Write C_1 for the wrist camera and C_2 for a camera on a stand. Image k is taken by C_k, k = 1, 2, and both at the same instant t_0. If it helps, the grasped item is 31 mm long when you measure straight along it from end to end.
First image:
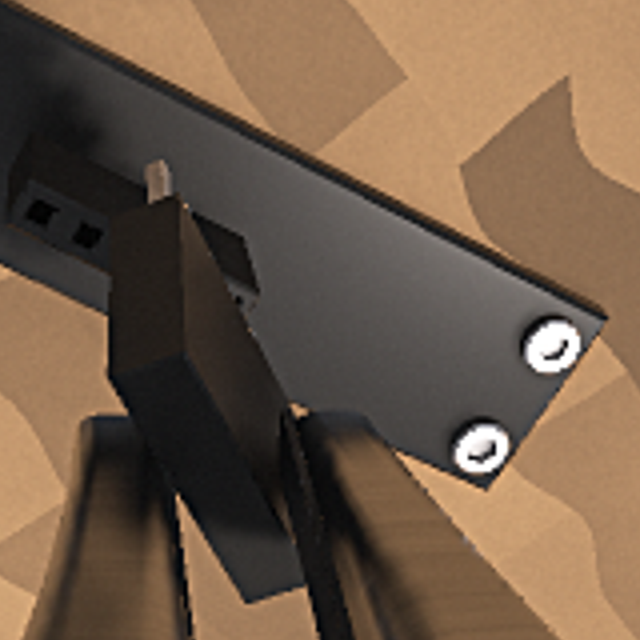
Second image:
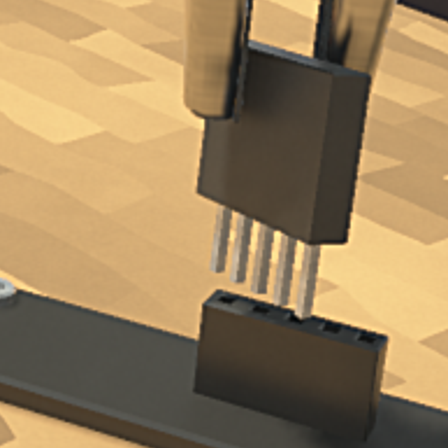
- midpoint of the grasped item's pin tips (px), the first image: (203, 254)
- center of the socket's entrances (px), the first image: (135, 261)
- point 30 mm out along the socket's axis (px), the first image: (153, 417)
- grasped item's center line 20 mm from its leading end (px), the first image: (212, 393)
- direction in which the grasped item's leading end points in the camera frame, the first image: [0.05, -0.44, 0.90]
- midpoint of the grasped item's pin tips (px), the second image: (258, 292)
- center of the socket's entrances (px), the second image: (295, 317)
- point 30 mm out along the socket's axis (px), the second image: (323, 109)
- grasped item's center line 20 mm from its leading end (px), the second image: (278, 143)
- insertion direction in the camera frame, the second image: [-0.12, 0.91, 0.39]
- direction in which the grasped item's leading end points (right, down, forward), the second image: [-0.14, 0.97, 0.20]
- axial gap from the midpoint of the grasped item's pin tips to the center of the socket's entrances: 5.0 mm
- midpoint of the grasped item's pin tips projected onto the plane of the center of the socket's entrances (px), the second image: (254, 326)
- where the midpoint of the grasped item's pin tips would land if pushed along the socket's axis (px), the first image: (198, 233)
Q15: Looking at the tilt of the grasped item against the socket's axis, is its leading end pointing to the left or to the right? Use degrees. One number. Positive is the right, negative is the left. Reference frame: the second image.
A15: -1
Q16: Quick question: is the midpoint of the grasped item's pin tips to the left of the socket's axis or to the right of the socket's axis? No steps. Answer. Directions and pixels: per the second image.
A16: left
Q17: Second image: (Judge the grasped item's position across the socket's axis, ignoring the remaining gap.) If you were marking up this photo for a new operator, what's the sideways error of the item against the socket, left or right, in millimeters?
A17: Left, 5.4 mm
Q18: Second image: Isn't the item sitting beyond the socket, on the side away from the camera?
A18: No
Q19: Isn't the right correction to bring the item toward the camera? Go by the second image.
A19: No
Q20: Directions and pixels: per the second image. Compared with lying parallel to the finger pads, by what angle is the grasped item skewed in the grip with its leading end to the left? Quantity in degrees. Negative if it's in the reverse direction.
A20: 3
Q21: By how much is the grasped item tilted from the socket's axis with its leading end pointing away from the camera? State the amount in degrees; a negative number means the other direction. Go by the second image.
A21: -11
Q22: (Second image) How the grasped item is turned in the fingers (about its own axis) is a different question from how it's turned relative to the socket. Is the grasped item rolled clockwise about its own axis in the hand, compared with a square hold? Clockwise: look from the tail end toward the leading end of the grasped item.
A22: no
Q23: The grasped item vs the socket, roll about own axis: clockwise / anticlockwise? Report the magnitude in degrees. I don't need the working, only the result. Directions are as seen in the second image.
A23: 36° clockwise
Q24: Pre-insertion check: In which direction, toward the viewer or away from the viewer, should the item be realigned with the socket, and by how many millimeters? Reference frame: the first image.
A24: Away from the viewer, 1.7 mm
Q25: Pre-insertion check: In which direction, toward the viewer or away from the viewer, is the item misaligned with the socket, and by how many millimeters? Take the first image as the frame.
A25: Toward the viewer, 1.7 mm
